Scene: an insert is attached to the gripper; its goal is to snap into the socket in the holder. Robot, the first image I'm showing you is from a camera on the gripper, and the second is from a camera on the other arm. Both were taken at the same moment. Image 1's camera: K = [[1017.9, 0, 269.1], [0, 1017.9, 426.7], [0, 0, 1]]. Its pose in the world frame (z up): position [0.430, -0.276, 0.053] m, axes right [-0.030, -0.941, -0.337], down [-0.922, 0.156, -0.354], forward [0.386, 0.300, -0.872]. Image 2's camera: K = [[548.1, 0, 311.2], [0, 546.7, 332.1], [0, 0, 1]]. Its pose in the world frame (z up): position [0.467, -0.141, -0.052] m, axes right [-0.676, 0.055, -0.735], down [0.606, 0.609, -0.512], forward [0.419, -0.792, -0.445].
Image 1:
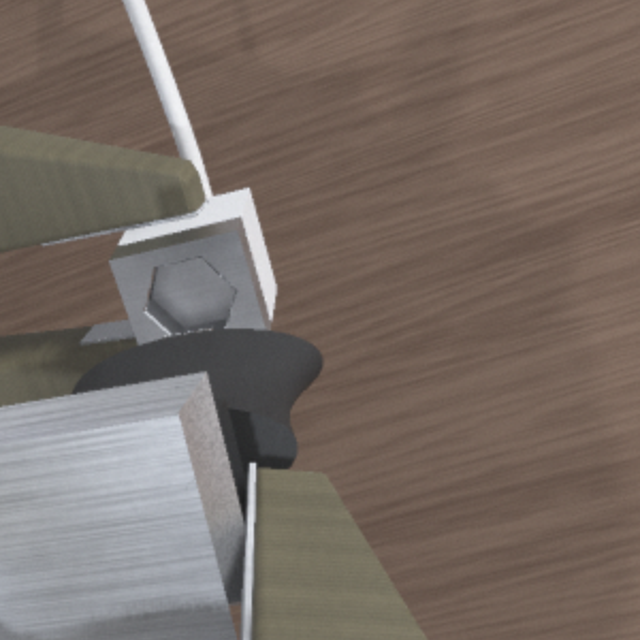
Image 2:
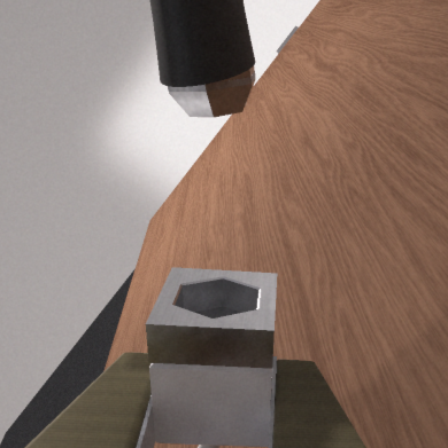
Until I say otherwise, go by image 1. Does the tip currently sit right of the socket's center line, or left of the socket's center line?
right
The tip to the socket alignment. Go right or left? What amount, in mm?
left, 4.7 mm
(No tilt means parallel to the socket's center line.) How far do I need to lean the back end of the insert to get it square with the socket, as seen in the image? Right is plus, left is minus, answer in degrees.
7°
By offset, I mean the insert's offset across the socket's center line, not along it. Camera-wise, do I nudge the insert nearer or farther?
farther
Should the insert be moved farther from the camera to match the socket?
Yes
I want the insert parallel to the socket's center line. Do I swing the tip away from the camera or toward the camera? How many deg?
toward, 7°
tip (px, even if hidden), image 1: (203, 367)
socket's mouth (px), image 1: (190, 301)
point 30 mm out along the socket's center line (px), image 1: (161, 385)
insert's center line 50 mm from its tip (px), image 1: (94, 532)
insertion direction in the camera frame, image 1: [0.06, -0.49, 0.87]
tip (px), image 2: (218, 111)
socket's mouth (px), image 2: (218, 295)
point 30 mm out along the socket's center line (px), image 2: (216, 102)
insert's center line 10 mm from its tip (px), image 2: (205, 36)
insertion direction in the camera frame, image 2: [-0.08, 0.86, 0.50]
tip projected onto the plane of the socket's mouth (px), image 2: (219, 281)
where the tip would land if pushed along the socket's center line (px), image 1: (224, 290)
